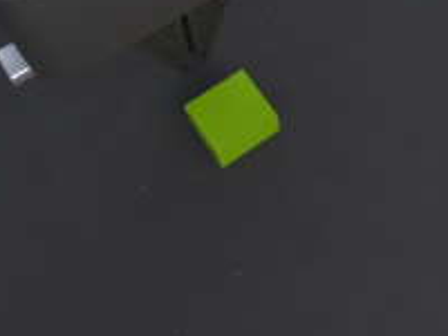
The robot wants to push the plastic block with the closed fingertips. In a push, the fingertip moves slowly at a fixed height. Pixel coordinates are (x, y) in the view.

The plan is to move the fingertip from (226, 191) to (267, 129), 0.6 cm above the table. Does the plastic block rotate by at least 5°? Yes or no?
Yes
